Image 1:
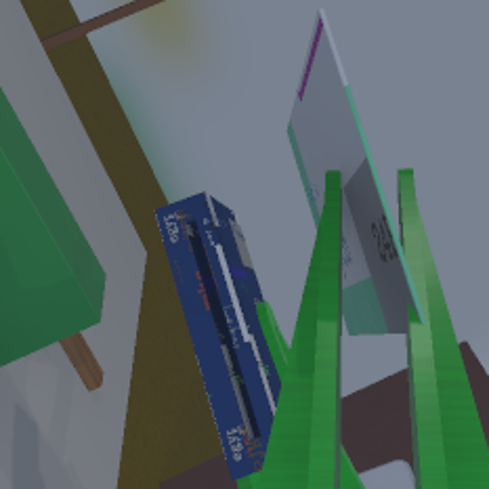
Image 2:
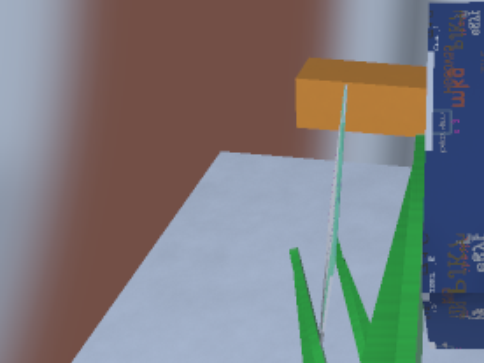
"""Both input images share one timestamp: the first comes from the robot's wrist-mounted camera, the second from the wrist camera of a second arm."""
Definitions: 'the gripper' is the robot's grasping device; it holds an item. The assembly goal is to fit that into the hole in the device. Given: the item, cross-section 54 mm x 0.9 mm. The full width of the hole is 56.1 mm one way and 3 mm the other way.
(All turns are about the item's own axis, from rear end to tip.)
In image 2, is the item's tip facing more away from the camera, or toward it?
Toward
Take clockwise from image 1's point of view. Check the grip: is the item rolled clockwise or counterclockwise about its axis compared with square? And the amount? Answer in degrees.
Counterclockwise, 17°
